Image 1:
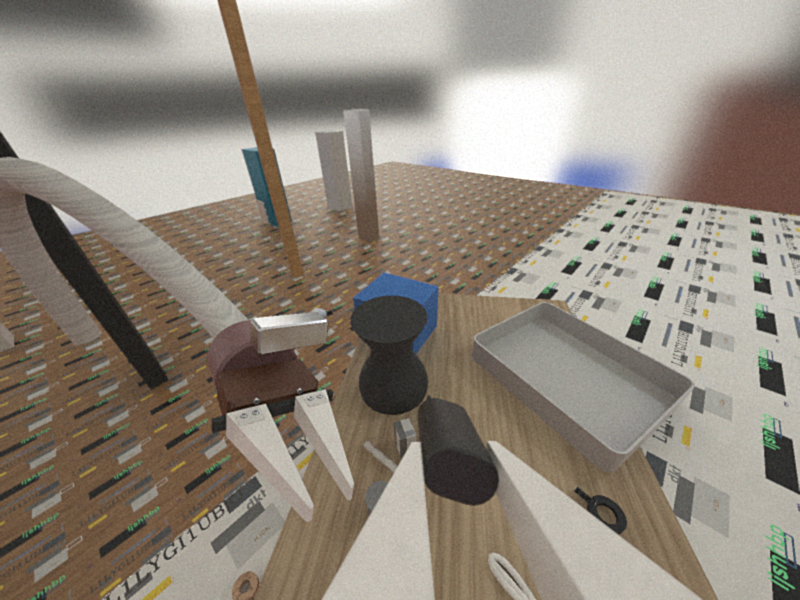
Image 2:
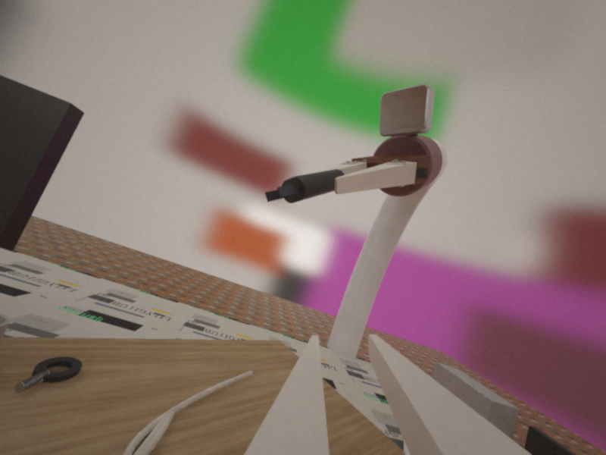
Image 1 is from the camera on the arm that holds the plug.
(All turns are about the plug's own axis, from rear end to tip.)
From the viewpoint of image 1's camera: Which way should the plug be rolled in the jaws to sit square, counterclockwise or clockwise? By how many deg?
18° counterclockwise

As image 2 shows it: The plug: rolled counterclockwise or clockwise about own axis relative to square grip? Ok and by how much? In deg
18° counterclockwise

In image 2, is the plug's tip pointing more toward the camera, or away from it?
toward

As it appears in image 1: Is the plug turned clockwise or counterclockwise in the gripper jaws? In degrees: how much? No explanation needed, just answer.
18° clockwise

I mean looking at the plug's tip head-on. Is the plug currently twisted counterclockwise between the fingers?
yes
